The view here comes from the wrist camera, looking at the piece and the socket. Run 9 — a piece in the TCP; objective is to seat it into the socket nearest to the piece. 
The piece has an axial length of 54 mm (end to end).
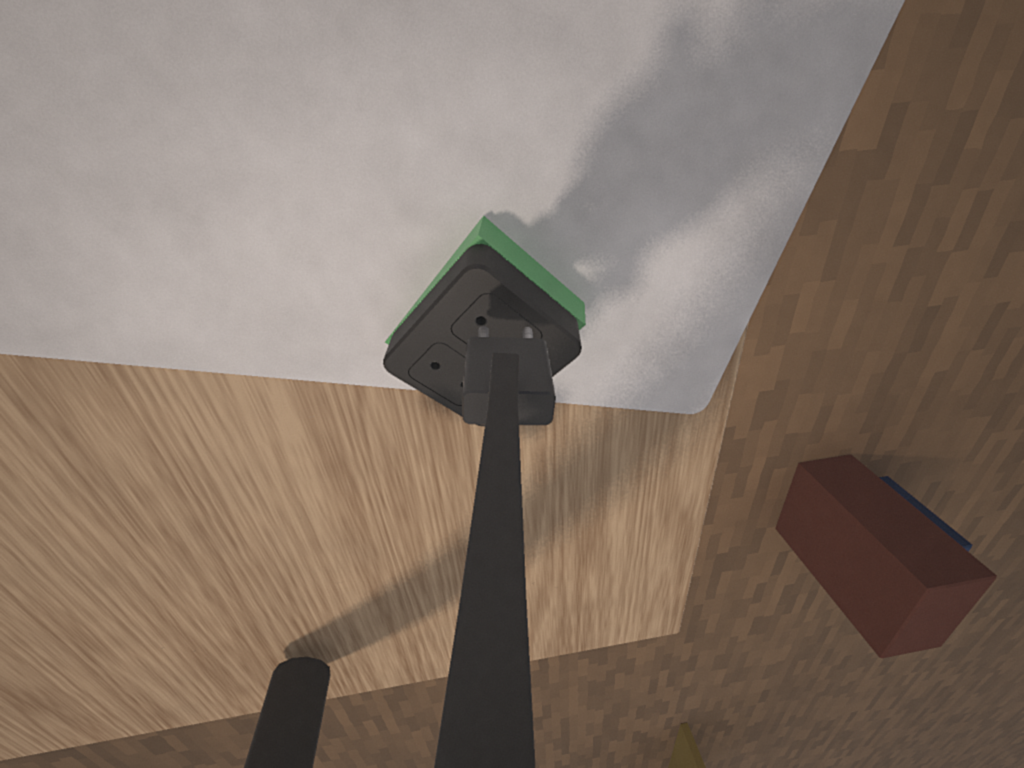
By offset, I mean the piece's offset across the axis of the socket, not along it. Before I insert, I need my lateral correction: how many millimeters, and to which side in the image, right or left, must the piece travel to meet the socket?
3.9 mm, left
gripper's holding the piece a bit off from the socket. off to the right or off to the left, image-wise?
to the right
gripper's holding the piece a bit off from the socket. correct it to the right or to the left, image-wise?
to the left
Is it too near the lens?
Yes
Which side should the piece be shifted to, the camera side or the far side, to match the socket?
The far side, 9.0 mm.
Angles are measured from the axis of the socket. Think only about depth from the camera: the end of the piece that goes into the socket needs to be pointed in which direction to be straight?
Toward the camera
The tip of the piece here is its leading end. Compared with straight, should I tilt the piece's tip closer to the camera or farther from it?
Closer to the camera.
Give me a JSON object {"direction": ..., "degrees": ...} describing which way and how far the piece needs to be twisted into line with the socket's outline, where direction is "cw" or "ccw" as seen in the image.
{"direction": "cw", "degrees": 39.0}
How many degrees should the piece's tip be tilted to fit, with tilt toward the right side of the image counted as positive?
2.3°
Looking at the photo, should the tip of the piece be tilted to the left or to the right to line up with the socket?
To the right.
